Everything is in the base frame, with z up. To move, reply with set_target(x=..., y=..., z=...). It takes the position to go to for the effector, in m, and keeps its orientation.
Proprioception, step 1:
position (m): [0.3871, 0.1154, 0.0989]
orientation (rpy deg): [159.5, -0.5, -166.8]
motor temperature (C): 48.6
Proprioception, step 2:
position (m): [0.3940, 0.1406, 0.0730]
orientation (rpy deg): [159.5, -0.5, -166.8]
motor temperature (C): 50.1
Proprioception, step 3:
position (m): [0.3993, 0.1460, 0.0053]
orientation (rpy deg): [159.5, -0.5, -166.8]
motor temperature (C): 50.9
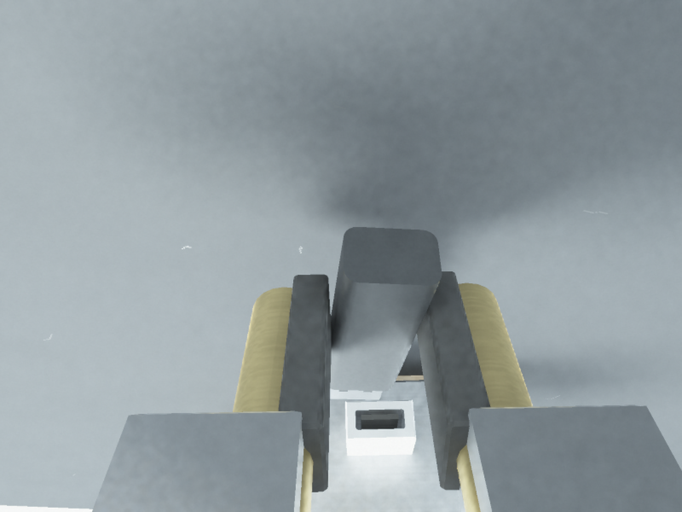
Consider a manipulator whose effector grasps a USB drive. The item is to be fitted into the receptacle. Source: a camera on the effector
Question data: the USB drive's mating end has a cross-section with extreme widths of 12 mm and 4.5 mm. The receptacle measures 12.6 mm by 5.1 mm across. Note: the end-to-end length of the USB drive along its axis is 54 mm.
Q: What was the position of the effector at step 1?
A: [0.3871, 0.1154, 0.0989]
